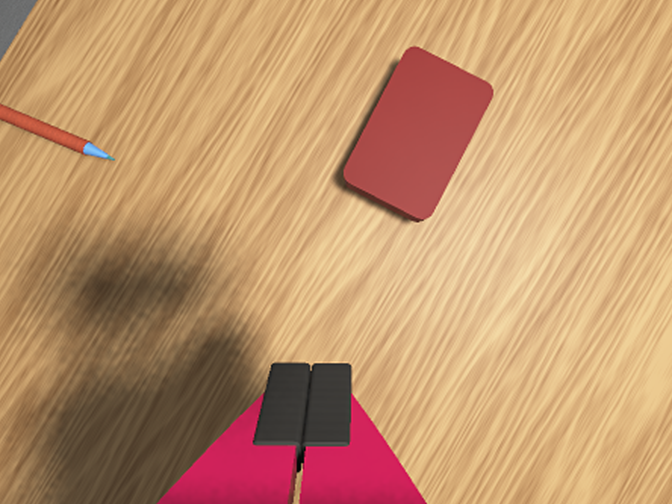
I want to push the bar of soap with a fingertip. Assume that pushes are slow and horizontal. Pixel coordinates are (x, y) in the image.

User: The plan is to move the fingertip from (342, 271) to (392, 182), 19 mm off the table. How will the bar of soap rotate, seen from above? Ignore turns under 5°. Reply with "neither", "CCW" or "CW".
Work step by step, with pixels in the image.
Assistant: In the image, it goes mostly up.
The center of mass is at (416, 137).
The push's line passes through the center of mass.
Pushing up, through the center of mass, slides it with almost no turn.
Answer: neither
